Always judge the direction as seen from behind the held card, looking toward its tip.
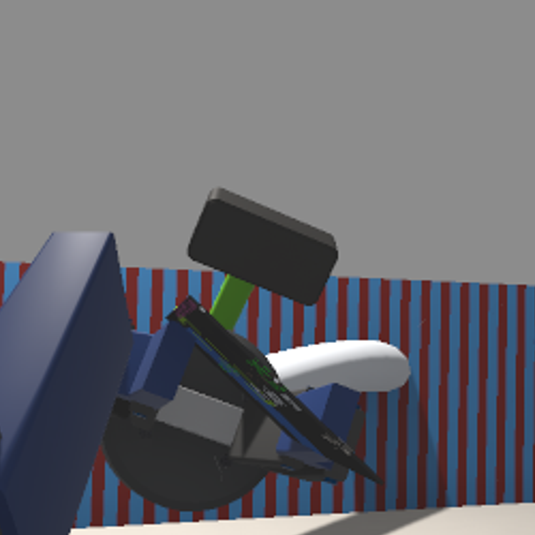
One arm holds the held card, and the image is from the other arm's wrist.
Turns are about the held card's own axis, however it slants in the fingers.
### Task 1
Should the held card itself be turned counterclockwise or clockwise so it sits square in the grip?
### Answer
clockwise

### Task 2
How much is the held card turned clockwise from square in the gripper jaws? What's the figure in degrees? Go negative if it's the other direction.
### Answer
-23
